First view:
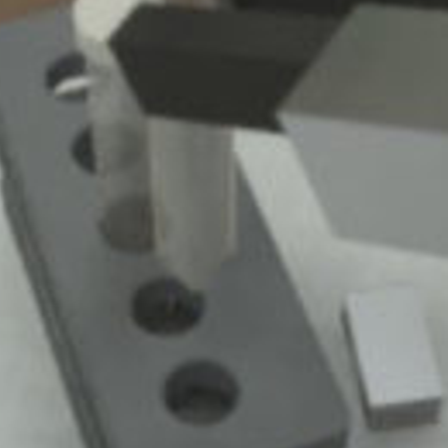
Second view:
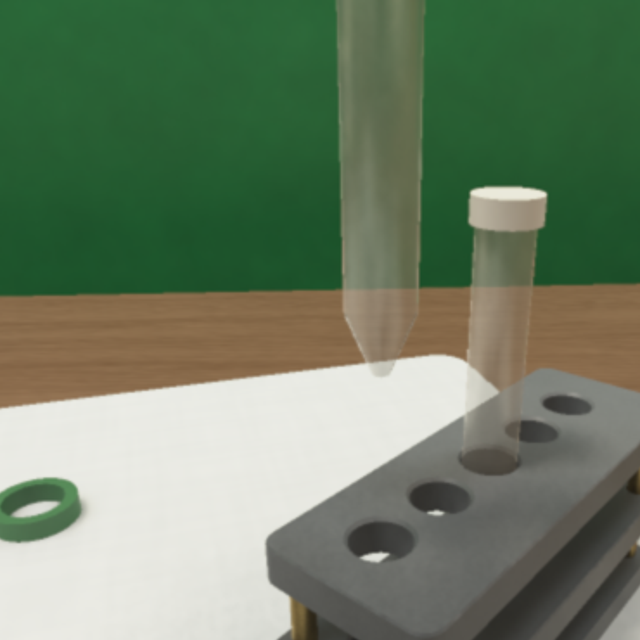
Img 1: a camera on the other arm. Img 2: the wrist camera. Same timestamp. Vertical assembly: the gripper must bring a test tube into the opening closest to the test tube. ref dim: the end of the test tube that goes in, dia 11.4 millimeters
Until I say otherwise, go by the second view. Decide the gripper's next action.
It's lined up and straight, so guide it straight in.
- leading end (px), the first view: (196, 283)
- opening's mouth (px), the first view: (200, 391)
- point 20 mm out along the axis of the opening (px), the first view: (198, 325)
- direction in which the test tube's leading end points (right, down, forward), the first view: [0.07, 0.59, 0.80]
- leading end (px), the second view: (380, 373)
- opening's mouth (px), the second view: (381, 537)
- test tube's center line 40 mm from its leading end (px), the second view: (380, 104)
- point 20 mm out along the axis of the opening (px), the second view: (381, 438)
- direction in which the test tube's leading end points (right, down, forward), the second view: [0.00, 0.91, 0.41]
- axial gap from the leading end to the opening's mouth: 31.6 mm
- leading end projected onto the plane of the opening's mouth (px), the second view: (380, 537)
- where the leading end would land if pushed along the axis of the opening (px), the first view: (200, 391)
